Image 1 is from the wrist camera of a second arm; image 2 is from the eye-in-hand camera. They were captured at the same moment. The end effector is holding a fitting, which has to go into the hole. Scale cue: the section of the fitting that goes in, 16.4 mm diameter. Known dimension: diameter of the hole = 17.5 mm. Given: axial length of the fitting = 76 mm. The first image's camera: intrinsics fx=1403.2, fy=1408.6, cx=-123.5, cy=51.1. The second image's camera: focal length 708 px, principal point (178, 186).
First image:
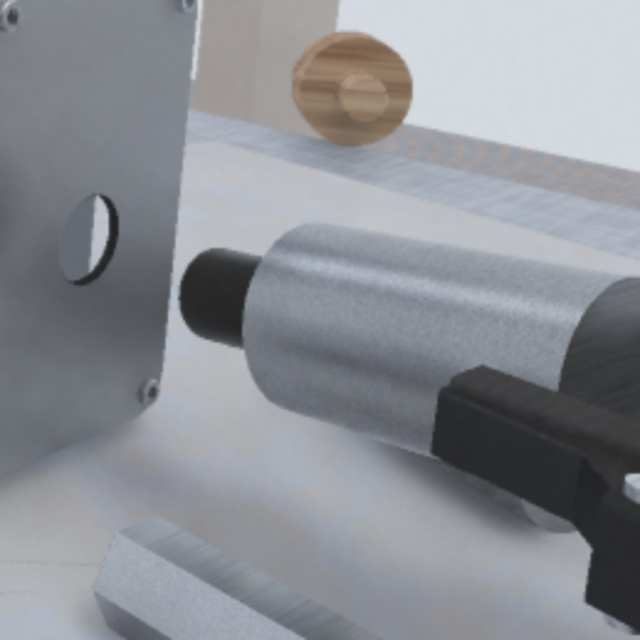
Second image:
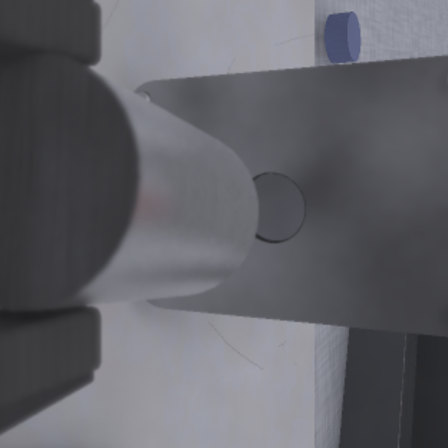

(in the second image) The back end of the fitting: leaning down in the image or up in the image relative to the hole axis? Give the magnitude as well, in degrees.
Up, 8°

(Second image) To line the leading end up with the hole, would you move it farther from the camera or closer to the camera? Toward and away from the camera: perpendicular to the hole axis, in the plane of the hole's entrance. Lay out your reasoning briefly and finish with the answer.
The second image: leading end at (214, 220), hole at (271, 207)
The first image: leading end at (210, 292), hole at (89, 240)
Let g be the gap along the axis, d the offset away from the second image's camera, and s the offset downward in the second image
s ≈ -0.9 mm
In the second image it looks 12.6 mm out along the axis: 0.39 g + 0.92 d + 0.01 s = 12.6
In the first image it looks 23.1 mm out along the axis: 0.81 g + 0.35 d + 0.46 s = 23.1
Solving: g = 28.3 mm, d = 1.7 mm
Answer: Closer

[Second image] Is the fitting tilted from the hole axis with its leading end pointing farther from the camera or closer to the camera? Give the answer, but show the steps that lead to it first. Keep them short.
Leading end at (214, 220)
50 mm back along its center line: (115, 199)
If it were straight, that would be at (74, 261)
The difference has a component of 51.2 px closer to the camera
At about 5.14 px/mm, that's 51.2 / 5.14 = 10.0 mm
Its back end leans asin(10.0 / 50) = 12° that way, so its leading end points farther from the camera
Answer: Farther
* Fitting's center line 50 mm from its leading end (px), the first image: (454, 352)
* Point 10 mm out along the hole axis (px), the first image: (131, 254)
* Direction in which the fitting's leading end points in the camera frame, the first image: [-0.52, -0.03, 0.85]
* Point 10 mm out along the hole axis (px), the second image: (255, 212)
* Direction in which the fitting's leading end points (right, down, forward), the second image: [0.35, 0.11, 0.93]
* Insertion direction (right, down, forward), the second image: [0.49, -0.09, 0.87]
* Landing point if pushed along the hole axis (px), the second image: (264, 206)
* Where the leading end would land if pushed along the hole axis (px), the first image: (87, 250)

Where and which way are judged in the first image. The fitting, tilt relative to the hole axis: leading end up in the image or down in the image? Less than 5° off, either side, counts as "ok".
ok

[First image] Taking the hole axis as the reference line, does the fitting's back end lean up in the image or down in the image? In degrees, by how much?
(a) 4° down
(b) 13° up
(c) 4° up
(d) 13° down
c

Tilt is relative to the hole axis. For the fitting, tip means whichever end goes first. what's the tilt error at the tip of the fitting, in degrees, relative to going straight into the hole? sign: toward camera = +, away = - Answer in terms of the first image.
-14°
